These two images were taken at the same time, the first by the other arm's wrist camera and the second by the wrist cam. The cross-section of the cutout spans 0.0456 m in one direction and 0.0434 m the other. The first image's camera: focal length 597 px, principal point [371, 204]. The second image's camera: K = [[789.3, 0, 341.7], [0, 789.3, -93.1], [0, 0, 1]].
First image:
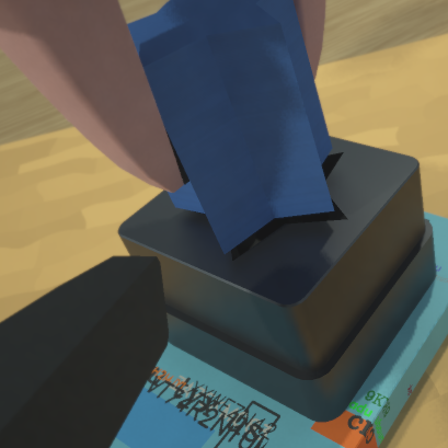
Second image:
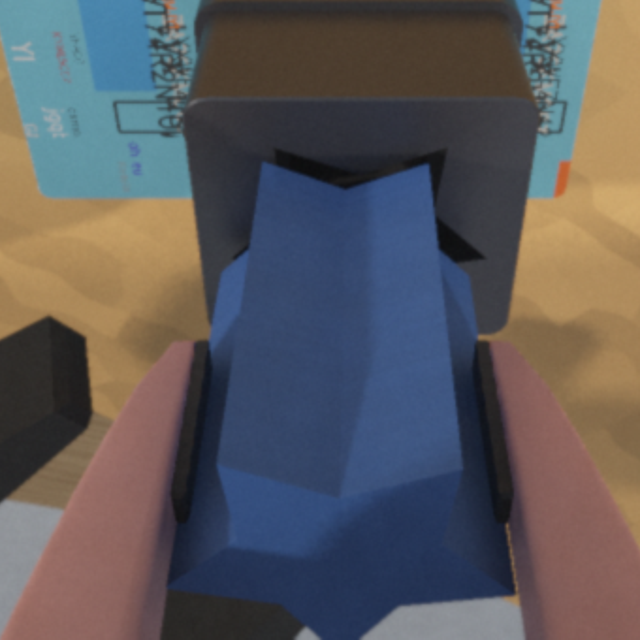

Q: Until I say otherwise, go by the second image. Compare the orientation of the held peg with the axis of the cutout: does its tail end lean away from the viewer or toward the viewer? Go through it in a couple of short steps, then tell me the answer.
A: If it were straight, the held peg would be seen about 51° from end-on
It's seen about 48° from end-on
Its tail end leans 51 - 48 = 3° toward the viewer, so its leading end points away from the viewer
Answer: Toward

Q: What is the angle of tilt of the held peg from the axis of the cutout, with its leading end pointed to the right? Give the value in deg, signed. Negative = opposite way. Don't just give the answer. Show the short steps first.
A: Leading end at [345, 245]
30 mm back along its center line: [341, 425]
If it were straight, that would be at [345, 432]
The difference has a component of 3.7 px to the left
At about 7.37 px/mm, that's 3.7 / 7.37 = 0.5 mm
Its tail end leans asin(0.5 / 30) = 1° that way, so its leading end points to the right
Answer: 1

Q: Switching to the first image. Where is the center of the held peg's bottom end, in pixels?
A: [262, 190]

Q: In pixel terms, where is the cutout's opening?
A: [270, 194]

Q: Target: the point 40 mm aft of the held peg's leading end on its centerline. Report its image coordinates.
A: [205, 41]

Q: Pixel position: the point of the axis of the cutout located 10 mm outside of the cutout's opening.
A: [261, 162]

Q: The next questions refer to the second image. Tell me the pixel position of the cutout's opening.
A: [359, 230]

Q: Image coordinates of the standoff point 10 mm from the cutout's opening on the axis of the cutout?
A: [360, 281]

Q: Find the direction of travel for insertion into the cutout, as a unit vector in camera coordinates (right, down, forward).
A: [0.00, -0.47, 0.88]

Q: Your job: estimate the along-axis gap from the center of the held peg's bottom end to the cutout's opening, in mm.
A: 3.0 mm

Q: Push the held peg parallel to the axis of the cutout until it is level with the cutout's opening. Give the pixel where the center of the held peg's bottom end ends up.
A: [345, 230]

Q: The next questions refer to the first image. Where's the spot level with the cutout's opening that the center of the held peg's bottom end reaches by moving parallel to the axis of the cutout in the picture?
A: [264, 200]

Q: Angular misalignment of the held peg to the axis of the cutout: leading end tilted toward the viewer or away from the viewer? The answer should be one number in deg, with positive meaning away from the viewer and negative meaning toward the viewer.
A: -2

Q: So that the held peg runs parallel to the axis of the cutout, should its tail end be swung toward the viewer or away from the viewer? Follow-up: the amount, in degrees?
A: Toward, 2°
